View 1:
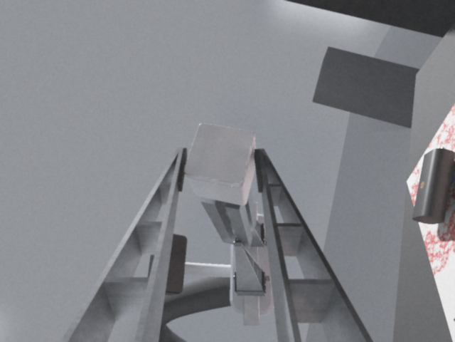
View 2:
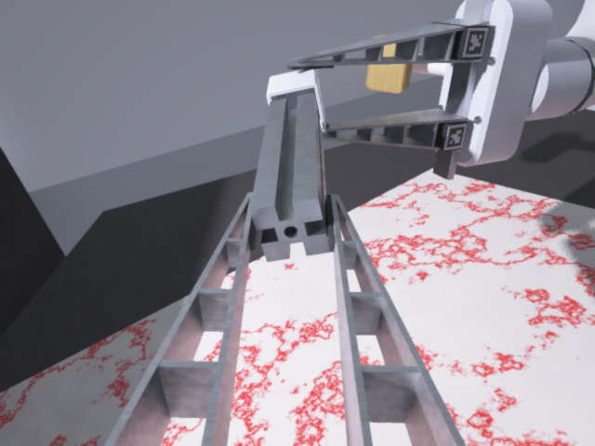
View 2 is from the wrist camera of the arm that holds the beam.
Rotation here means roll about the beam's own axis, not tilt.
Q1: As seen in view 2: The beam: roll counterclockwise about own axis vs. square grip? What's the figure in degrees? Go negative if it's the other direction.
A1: 14

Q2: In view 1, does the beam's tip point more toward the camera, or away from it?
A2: toward

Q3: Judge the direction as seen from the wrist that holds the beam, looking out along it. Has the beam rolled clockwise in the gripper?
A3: no
